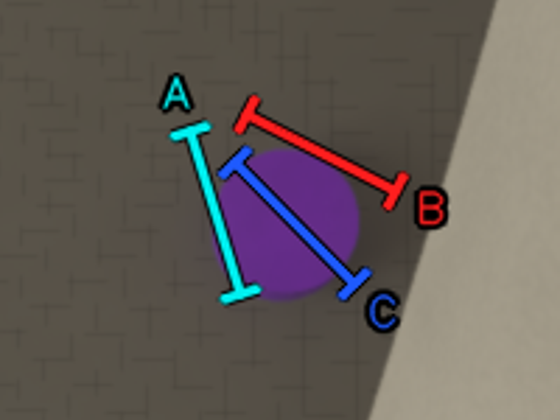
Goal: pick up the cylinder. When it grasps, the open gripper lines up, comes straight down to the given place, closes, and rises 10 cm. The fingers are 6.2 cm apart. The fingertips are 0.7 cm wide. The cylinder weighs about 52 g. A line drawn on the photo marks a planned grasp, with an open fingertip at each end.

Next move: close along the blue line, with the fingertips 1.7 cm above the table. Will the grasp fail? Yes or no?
No
